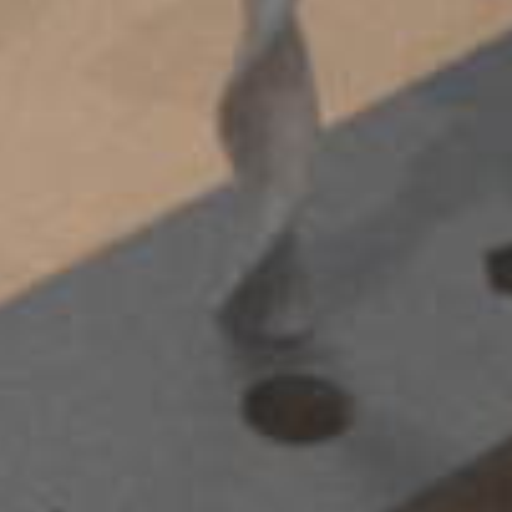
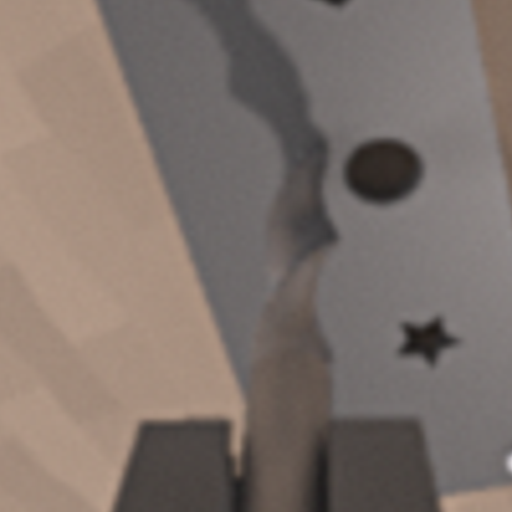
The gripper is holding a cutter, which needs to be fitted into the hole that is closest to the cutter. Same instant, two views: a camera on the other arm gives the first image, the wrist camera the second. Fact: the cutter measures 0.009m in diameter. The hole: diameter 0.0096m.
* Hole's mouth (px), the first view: (298, 404)
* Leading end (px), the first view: (264, 323)
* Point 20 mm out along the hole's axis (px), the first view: (304, 235)
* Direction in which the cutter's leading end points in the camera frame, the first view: [-0.01, 0.72, 0.70]
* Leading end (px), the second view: (308, 170)
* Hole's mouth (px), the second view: (383, 172)
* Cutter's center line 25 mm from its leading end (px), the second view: (298, 289)
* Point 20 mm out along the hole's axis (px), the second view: (389, 267)
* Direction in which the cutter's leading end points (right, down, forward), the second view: [0.03, -0.63, 0.78]
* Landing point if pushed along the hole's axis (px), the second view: (308, 164)
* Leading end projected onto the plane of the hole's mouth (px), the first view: (263, 335)
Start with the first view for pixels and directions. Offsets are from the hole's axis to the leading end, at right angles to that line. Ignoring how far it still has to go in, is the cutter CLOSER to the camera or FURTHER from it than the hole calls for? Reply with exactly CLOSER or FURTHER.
FURTHER
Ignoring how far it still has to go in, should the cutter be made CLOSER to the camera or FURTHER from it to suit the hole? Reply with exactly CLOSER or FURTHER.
CLOSER
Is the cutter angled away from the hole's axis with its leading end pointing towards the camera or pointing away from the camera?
Towards
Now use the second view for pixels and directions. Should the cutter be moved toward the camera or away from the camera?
away from the camera
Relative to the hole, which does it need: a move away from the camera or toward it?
away
